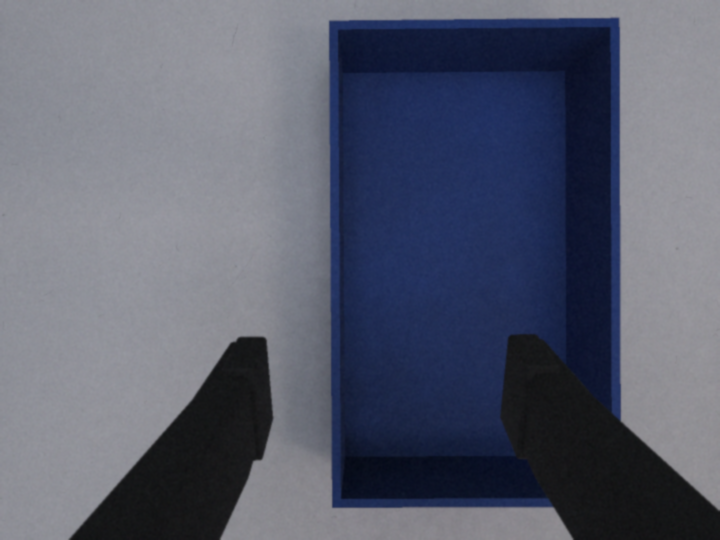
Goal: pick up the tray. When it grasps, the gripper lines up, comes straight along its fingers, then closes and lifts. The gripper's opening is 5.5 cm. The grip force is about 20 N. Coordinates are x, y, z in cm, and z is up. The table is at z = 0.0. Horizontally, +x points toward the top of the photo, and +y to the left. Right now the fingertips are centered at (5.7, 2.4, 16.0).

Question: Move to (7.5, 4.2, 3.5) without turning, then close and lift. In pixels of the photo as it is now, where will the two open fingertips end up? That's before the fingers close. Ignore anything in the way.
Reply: (280, 285) and (394, 284)

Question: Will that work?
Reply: Yes

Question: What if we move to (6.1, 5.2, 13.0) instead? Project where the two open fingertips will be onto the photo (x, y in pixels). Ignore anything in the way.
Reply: (196, 346) and (381, 344)

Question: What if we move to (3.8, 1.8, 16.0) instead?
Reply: (299, 458) and (530, 456)
